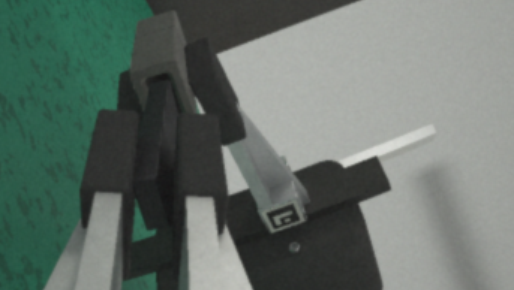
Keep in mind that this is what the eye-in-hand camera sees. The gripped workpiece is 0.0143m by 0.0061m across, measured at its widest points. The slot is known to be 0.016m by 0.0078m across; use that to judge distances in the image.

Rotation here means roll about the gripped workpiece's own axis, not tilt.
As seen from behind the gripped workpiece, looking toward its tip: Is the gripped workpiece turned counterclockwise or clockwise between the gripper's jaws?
Counterclockwise

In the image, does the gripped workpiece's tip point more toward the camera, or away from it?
Away
